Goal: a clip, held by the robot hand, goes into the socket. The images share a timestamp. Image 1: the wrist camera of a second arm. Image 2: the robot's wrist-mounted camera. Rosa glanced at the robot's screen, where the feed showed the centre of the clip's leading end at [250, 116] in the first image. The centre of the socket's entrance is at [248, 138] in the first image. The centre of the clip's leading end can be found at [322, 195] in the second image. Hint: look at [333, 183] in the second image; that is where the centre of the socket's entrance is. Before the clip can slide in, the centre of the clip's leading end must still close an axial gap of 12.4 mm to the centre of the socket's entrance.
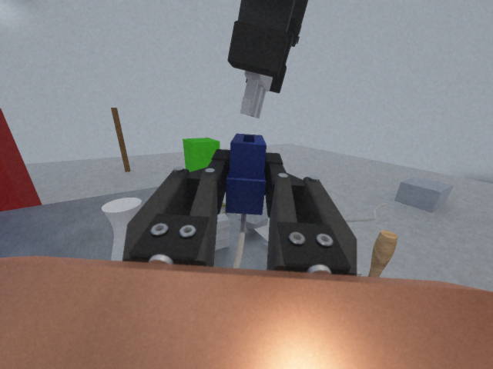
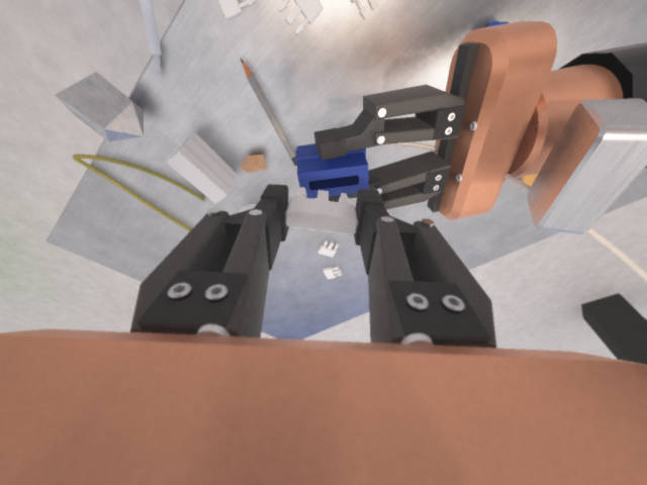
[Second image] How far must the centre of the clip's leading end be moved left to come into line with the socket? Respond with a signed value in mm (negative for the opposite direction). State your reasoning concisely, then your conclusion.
Leading end at [322, 195], socket at [333, 183]
Gap along the axis ≈ 12.4 mm
Pushed straight in, it lands at [322, 184]
Its miss has a component of 11.8 px left
Scale that way ≈ 1.61 px/mm
Offset = 11.8 / 1.61 = 7.3 mm
=> -7.3

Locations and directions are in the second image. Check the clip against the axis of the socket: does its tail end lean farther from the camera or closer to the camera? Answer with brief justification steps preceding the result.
If it were straight, the clip would be seen about 31° from end-on
It's seen about 21° from end-on
Its tail end leans 31 - 21 = 10° closer to the camera, so its leading end points farther from the camera
=> Closer

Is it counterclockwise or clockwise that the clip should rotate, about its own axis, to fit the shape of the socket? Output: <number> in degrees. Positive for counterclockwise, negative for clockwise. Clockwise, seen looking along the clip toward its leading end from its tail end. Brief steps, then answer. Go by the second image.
Across its leading end, its midline runs from [299, 191] to [345, 198]
Matched to the socket, that would run from [300, 197] to [345, 192]
So it's rolled about 15° clockwise
=> 15

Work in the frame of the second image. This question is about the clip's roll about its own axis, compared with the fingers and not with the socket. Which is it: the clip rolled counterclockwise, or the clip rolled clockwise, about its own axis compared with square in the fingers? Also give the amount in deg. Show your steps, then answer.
Across its leading end, its midline runs from [299, 191] to [345, 198]
Square in the fingers, that would run from [299, 193] to [345, 196]
So it's rolled about 5° clockwise
=> 5 degrees clockwise

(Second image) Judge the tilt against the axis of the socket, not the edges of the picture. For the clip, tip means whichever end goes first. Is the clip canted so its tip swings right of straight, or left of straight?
Right

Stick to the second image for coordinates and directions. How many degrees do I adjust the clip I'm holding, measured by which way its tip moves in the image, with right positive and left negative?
-2°

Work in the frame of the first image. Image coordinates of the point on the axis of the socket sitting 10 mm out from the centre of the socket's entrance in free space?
[250, 120]

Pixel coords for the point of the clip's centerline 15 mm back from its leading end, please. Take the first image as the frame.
[256, 89]

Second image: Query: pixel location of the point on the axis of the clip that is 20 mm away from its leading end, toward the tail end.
[322, 209]

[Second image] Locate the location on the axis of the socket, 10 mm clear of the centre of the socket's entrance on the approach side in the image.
[335, 191]

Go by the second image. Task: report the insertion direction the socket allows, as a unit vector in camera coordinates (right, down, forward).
[-0.04, -0.69, 0.72]

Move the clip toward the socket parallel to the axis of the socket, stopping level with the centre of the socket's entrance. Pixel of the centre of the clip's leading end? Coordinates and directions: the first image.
[249, 136]
